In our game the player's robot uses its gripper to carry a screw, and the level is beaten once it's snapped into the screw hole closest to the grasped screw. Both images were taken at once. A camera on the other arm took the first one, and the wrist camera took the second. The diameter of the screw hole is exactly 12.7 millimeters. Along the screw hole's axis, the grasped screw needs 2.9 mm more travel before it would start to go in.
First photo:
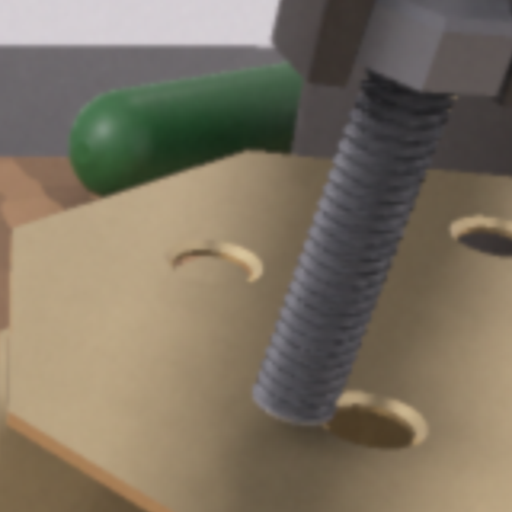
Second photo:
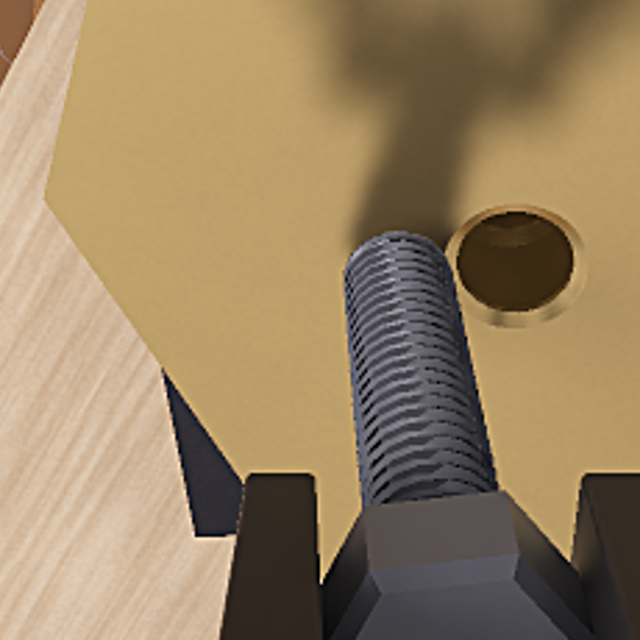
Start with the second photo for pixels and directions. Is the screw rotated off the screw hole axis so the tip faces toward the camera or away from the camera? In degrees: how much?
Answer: Toward, 1°

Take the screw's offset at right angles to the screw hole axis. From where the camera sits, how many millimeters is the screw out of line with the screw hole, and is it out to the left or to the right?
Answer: 12.7 mm, to the left

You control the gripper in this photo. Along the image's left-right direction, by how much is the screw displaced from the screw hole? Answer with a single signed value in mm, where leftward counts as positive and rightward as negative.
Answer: +12.7 mm

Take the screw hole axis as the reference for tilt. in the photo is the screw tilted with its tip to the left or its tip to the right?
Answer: left

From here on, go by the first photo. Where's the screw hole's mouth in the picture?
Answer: (372, 420)

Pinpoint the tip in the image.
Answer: (292, 405)

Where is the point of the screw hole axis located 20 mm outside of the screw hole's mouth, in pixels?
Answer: (410, 287)

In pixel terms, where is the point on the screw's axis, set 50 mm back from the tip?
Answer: (426, 39)

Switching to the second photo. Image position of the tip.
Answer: (397, 276)

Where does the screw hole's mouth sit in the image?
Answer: (515, 267)

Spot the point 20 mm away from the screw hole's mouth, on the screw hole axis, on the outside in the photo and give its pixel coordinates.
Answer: (525, 374)

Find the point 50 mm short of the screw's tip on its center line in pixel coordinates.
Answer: (448, 617)

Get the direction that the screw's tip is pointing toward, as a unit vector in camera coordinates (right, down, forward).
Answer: [-0.02, -0.44, 0.90]

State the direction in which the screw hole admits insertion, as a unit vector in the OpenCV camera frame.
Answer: [0.08, -0.43, 0.90]

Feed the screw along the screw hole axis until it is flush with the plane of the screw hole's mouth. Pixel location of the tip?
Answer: (397, 262)

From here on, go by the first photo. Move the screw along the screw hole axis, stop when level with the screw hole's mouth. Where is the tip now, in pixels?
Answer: (287, 423)

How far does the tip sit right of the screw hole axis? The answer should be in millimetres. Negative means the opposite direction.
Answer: -11.1

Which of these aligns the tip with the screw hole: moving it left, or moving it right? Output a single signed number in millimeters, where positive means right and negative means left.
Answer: 11.1
